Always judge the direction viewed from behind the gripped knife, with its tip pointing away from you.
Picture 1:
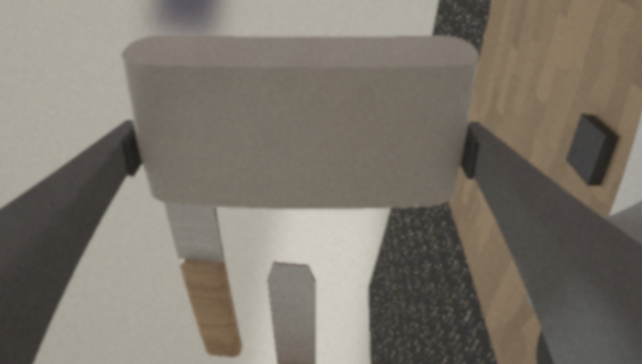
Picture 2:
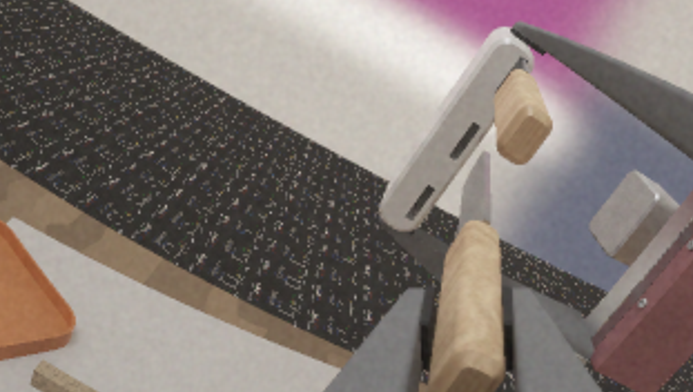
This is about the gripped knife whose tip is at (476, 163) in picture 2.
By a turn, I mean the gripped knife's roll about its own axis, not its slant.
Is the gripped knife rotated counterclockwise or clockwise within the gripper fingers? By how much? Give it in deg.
clockwise, 30°
